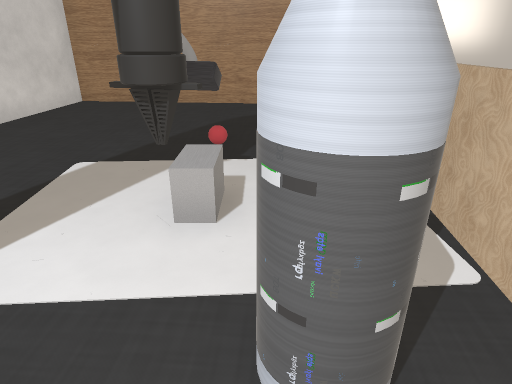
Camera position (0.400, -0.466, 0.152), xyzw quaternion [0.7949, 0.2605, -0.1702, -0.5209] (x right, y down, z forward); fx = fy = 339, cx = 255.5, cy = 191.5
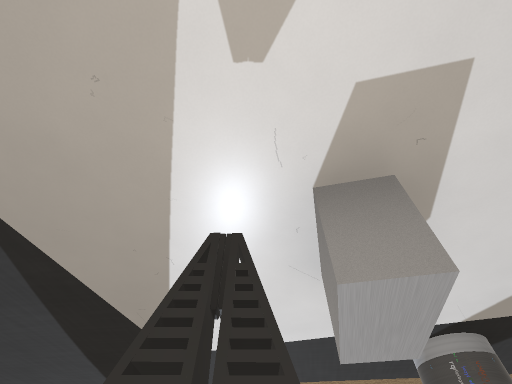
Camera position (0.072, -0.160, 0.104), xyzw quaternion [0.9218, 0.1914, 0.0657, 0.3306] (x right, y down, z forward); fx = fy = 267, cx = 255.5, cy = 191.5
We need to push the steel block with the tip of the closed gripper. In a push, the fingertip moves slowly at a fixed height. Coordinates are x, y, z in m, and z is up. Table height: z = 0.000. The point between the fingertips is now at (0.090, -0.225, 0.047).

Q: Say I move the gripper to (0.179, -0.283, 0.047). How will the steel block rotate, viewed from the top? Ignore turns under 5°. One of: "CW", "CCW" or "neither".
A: CCW

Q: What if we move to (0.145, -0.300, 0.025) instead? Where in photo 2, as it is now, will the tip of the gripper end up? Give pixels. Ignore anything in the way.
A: (275, 310)

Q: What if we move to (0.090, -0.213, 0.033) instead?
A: (242, 185)

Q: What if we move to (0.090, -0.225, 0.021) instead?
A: (232, 189)

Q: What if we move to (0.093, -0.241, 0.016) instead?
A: (229, 208)
